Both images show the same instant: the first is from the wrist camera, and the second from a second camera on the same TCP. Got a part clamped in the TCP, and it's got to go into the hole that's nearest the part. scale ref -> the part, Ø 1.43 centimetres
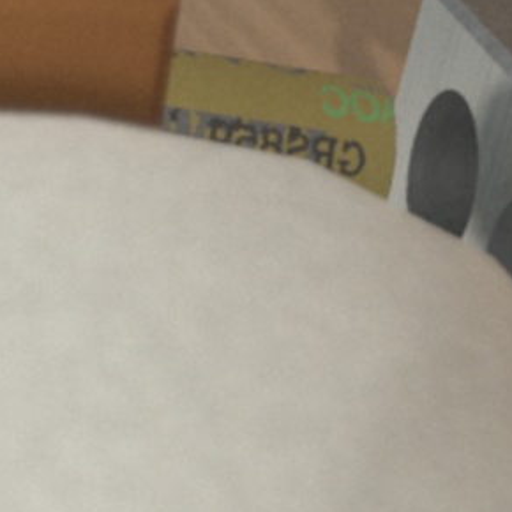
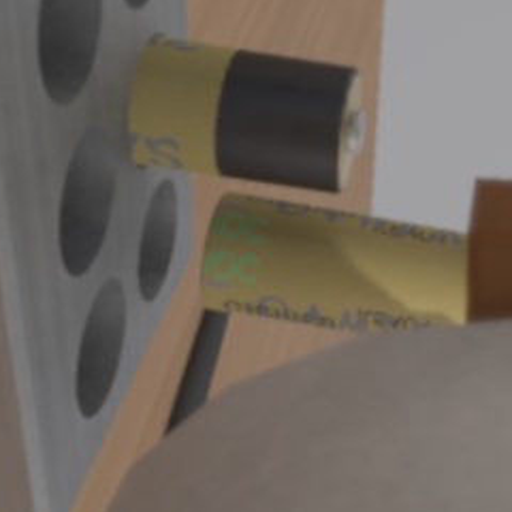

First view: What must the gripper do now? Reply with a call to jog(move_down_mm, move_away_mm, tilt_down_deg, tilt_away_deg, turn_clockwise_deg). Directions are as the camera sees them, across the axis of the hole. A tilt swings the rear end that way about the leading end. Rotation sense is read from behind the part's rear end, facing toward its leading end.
jog(0.2, -0.1, 1, 1, 0)
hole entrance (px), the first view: [440, 176]
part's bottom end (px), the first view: [365, 163]
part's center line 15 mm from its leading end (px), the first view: [196, 136]
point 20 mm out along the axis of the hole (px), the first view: [214, 146]
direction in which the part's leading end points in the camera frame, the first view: [0.98, 0.16, 0.10]
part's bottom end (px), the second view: [215, 248]
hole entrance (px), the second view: [158, 240]
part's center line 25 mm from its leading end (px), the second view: [421, 284]
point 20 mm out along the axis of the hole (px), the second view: [325, 265]
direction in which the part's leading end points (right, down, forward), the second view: [-0.98, -0.17, -0.08]
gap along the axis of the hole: 6.7 mm
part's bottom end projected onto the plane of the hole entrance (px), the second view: [159, 240]
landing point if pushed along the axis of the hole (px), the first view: [440, 173]
